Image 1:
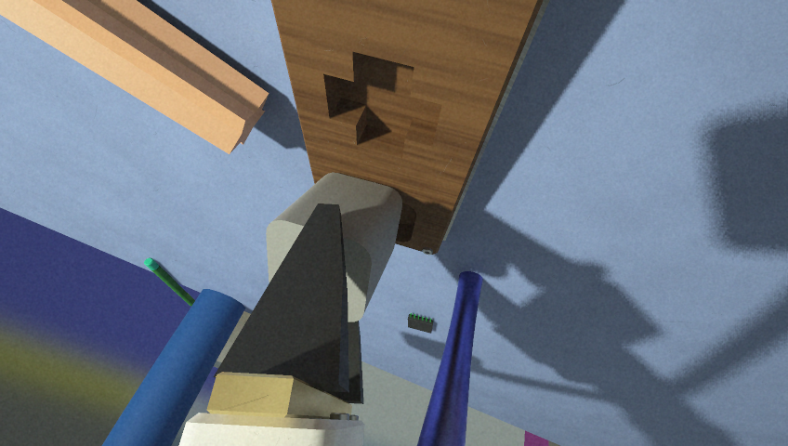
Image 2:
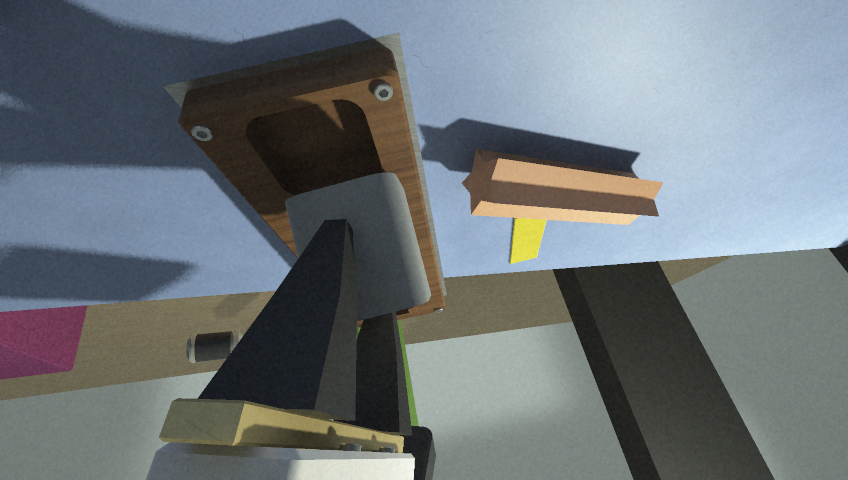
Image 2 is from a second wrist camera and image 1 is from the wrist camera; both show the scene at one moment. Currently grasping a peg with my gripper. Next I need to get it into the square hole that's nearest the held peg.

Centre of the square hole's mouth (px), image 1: x=376, y=217
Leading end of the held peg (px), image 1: x=358, y=217
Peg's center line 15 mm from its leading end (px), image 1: x=345, y=234
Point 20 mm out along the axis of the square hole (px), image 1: x=363, y=252
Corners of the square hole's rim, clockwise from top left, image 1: x=337, y=184, x=418, y=207, x=409, y=244, x=343, y=225
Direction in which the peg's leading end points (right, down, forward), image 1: [0.25, -0.50, 0.83]
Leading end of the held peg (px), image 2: x=350, y=195
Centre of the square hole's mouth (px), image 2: x=320, y=153
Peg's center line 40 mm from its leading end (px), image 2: x=377, y=305
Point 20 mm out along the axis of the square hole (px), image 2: x=322, y=199
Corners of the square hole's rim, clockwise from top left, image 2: x=235, y=122, x=358, y=94, x=385, y=178, x=290, y=199
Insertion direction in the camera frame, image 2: [-0.19, -0.83, 0.52]
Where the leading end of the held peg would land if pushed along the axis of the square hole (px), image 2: x=348, y=175
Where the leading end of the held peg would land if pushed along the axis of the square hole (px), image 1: x=365, y=199
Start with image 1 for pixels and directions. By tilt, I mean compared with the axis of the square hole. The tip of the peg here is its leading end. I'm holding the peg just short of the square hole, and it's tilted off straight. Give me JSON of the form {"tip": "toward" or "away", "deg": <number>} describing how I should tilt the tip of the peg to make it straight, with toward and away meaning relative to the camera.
{"tip": "toward", "deg": 27}
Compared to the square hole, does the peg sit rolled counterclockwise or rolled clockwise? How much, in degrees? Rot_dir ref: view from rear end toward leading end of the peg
Counterclockwise, 2 degrees
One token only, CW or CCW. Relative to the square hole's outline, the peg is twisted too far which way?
CCW
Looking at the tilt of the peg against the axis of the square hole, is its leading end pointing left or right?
Right
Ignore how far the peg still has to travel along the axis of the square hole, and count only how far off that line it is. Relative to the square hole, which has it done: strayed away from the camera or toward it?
toward
